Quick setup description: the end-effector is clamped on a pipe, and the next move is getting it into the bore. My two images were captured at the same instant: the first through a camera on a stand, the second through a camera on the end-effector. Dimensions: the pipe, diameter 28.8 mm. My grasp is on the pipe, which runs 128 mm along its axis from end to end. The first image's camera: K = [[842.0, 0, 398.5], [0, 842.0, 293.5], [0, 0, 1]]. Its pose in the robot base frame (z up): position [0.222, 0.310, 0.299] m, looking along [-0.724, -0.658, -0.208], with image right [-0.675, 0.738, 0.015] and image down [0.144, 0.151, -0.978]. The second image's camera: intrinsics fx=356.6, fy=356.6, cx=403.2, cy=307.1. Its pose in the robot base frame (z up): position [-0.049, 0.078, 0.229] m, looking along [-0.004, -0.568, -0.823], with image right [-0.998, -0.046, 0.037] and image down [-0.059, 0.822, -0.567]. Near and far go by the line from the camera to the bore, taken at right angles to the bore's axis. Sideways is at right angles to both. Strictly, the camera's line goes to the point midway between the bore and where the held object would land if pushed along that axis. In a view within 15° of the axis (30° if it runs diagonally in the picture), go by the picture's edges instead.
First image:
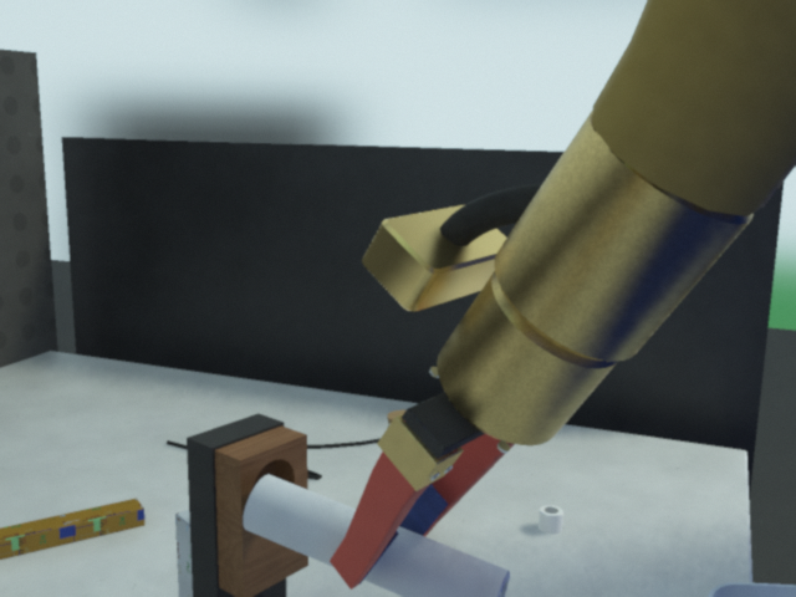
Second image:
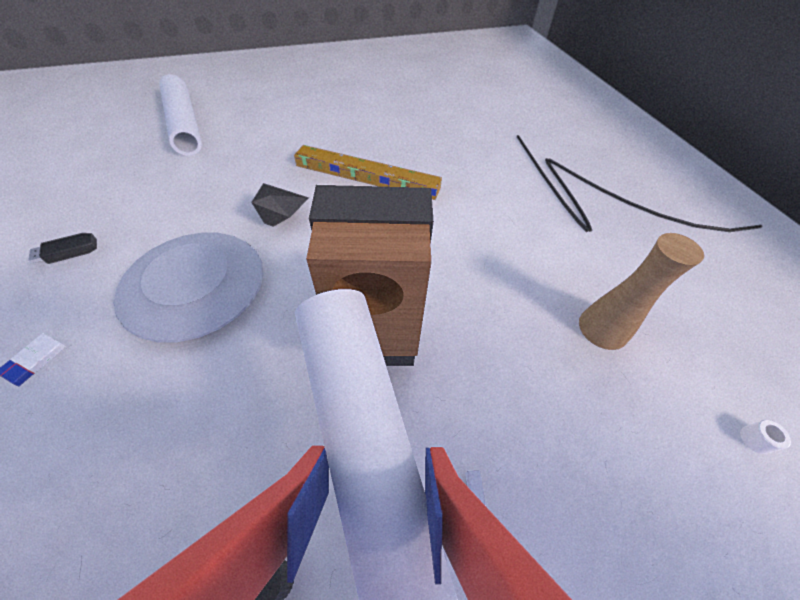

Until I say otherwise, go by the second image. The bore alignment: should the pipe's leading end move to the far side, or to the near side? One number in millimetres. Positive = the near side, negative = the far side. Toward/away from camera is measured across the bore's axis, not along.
3

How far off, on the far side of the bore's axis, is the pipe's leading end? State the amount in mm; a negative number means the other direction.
3

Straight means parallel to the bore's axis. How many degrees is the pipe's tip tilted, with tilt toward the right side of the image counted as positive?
-20°

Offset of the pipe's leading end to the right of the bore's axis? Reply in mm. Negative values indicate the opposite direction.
-15

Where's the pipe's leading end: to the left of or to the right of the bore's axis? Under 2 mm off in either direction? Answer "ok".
left

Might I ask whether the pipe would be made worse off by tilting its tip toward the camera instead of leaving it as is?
Yes
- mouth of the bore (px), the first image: [273, 487]
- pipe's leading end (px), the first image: [258, 502]
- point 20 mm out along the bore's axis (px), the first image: [300, 498]
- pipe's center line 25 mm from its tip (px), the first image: [302, 520]
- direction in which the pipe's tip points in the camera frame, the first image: [-0.91, -0.28, 0.30]
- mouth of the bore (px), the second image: [368, 295]
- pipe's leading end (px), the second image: [330, 307]
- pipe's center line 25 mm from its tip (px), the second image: [346, 364]
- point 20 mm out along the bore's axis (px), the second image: [365, 337]
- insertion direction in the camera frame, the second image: [-0.01, -0.82, 0.57]
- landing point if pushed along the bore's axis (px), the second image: [332, 296]
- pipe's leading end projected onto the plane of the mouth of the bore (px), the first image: [251, 499]

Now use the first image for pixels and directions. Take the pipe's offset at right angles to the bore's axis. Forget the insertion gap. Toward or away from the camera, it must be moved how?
Away from the camera

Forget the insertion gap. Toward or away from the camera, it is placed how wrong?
Too much toward the camera
